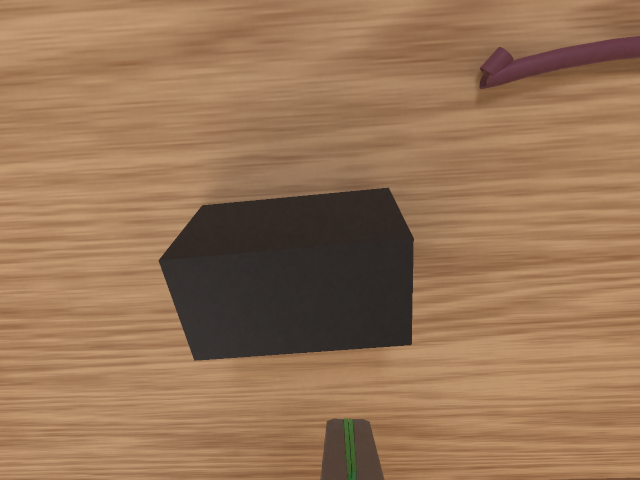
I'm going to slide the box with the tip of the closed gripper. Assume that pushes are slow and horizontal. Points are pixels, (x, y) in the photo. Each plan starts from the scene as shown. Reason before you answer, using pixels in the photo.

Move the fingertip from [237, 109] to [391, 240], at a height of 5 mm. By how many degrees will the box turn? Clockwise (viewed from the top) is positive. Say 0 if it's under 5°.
Center of mass: [297, 268]
Looking along the push, its line passes 22 mm left of the center of mass.
Pushing on the left turns it clockwise.
Answer: 30

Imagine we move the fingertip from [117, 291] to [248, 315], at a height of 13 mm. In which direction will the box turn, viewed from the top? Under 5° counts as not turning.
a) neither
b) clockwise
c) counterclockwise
Center of mass: [297, 268]
Looking along the push, its line passes 25 mm right of the center of mass.
Pushing on the right turns it counterclockwise.
Answer: c

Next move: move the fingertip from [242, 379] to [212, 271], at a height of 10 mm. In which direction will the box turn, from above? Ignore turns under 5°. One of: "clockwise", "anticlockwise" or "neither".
Center of mass: [297, 268]
Looking along the push, its line passes 29 mm left of the center of mass.
Pushing on the left turns it clockwise.
Answer: clockwise

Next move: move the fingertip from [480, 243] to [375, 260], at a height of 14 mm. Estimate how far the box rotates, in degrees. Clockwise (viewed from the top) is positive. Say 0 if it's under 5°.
Center of mass: [297, 268]
Looking along the push, its line passes 4 mm left of the center of mass.
That leaves almost no lever to turn it.
Answer: 0

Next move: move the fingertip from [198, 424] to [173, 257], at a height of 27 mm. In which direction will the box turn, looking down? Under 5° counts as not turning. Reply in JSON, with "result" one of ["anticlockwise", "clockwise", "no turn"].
Center of mass: [297, 268]
Looking along the push, its line passes 32 mm left of the center of mass.
Pushing on the left turns it clockwise.
Answer: {"result": "clockwise"}
